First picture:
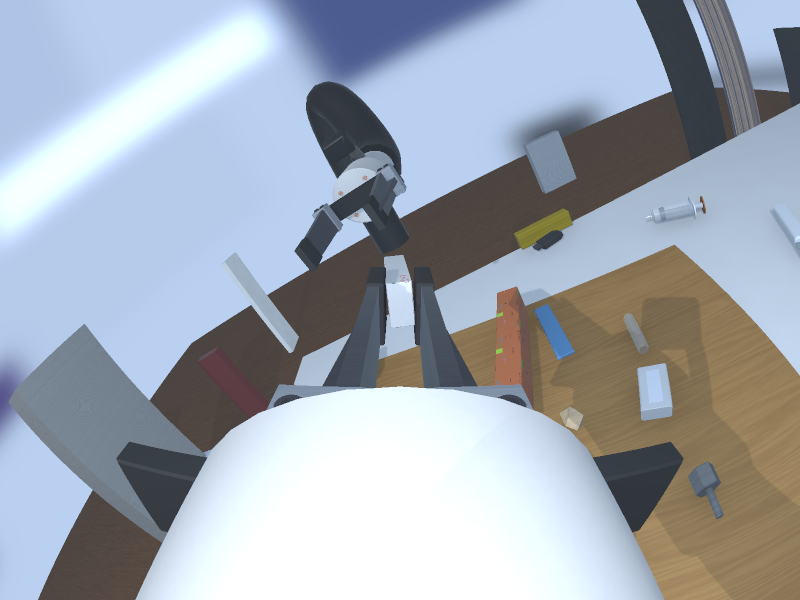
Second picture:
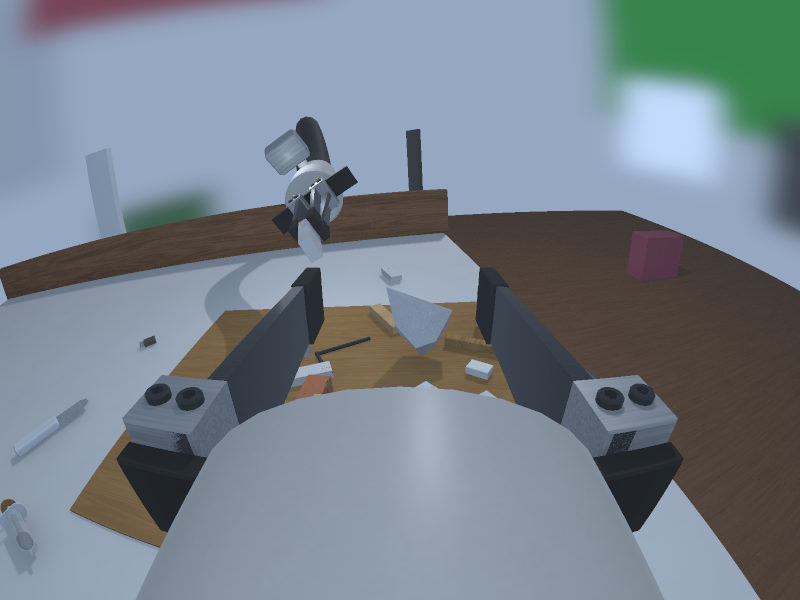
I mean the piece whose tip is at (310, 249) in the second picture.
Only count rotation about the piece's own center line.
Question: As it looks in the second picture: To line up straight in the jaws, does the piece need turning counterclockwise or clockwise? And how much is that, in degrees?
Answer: counterclockwise, 5°

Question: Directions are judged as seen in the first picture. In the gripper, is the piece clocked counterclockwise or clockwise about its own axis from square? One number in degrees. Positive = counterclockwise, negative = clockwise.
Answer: 5

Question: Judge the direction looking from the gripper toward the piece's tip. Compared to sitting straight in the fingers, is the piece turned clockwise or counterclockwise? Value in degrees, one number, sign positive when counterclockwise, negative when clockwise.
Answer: 5
